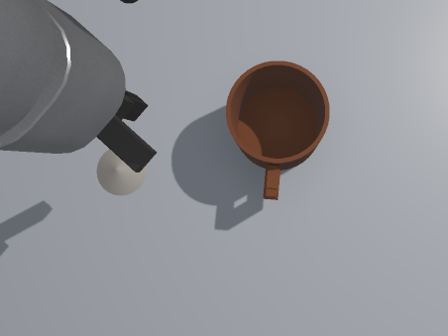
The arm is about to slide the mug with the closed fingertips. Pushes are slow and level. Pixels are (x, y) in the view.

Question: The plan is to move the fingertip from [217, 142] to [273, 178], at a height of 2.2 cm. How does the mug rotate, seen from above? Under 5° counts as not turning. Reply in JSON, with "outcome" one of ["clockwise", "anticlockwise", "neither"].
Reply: {"outcome": "anticlockwise"}
